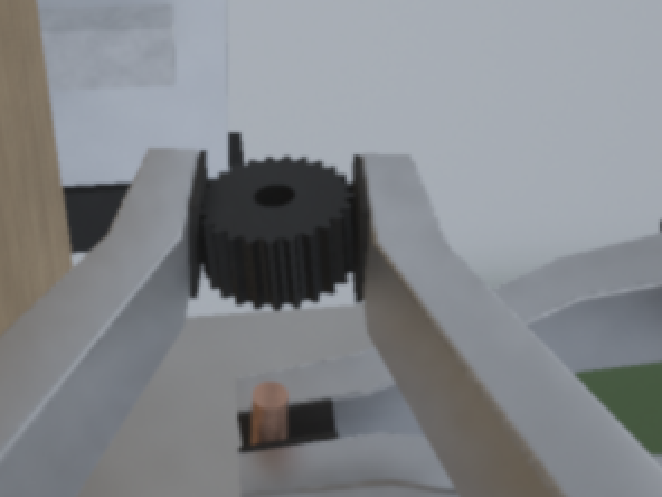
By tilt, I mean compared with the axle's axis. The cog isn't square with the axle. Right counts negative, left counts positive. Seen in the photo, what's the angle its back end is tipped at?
6°
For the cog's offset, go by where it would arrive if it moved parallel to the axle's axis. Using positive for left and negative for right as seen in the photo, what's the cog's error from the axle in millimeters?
-1 mm
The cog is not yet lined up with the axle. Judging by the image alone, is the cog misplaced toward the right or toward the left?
Toward the right
